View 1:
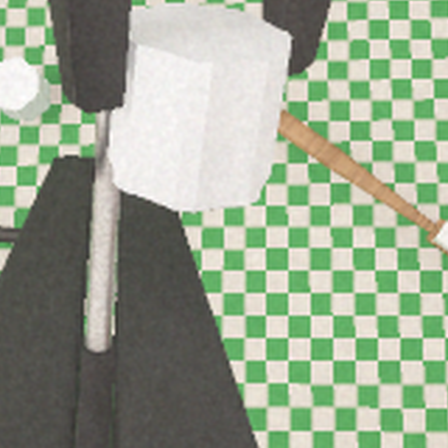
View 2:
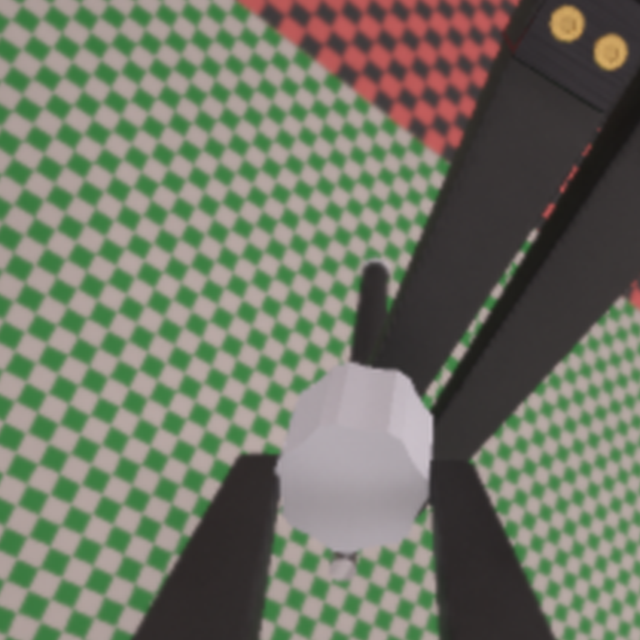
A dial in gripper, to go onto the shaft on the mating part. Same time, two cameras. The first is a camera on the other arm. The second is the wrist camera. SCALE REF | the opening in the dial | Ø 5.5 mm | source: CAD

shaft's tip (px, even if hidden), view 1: (112, 88)
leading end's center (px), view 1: (188, 171)
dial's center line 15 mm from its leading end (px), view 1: (200, 77)
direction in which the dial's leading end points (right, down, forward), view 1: [-0.13, 0.91, 0.39]
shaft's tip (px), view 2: (342, 570)
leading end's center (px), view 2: (363, 423)
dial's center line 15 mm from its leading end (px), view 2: (355, 467)
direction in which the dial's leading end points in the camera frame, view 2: [-0.02, -0.48, 0.88]
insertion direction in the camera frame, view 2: [-0.05, -0.48, 0.88]
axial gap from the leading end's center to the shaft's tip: 1 mm
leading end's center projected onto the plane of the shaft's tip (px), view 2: (363, 420)
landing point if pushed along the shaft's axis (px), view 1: (188, 179)
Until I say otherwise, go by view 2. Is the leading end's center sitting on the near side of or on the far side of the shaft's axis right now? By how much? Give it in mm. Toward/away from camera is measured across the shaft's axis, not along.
33 mm to the near side
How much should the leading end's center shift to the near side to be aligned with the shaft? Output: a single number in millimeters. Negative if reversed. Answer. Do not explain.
-33
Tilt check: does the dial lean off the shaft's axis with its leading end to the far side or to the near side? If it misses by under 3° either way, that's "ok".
ok
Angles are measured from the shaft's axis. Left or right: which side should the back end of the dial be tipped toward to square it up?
Right
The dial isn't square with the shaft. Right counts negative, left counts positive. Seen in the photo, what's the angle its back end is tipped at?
2°
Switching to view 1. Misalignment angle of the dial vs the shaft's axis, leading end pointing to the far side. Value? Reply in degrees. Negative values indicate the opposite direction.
-2
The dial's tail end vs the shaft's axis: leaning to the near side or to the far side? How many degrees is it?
2° to the far side
